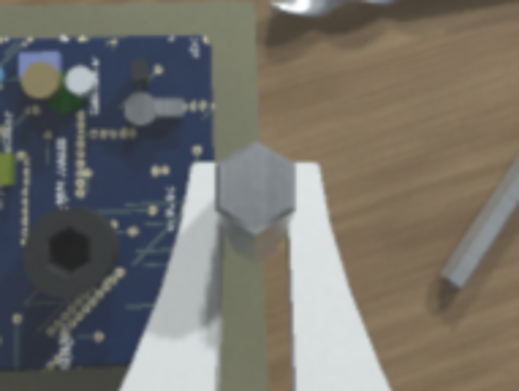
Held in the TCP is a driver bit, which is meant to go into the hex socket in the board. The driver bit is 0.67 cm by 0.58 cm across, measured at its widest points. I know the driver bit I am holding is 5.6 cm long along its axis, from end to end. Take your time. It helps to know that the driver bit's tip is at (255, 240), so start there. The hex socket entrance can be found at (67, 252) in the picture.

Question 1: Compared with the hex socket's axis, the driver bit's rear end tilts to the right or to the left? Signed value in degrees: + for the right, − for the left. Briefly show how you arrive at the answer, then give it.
Tip at (255, 240)
50 mm back along its center line: (255, 197)
If it were straight, that would be at (291, 264)
The difference has a component of 35.5 px to the left
At about 12.7 px/mm, that's 35.5 / 12.7 = 2.8 mm
Its rear end leans asin(2.8 / 50) = 3° that way, so its tip points to the right
Answer: -3
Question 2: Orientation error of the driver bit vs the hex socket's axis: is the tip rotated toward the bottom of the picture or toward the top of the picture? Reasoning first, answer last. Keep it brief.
Tip at (255, 240)
50 mm back along its center line: (255, 197)
If it were straight, that would be at (291, 264)
The difference has a component of 66.5 px toward the top of the picture
At about 13.06 px/mm, that's 66.5 / 13.06 = 5.1 mm
Its rear end leans asin(5.1 / 50) = 6° that way, so its tip points toward the bottom of the picture
Answer: Down
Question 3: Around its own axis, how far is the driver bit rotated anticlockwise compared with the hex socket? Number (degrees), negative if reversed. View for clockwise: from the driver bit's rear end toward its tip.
-2
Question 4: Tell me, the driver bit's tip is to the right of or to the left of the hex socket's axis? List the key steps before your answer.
Tip at (255, 240), hex socket at (67, 252)
Gap along the axis ≈ 10.6 mm
Pushed straight in, it lands at (251, 238)
Its miss has a component of 183.7 px to the right
Scale that way ≈ 6.46 px/mm
Offset = 183.7 / 6.46 = 28.4 mm
Answer: Right
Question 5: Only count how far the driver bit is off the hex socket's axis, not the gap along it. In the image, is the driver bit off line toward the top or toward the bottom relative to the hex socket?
Toward the top
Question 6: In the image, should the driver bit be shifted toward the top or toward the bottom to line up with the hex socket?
Toward the bottom
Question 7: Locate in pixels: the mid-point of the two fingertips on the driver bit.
(255, 176)
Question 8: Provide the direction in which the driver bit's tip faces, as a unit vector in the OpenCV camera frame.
[0.00, 0.30, 0.95]
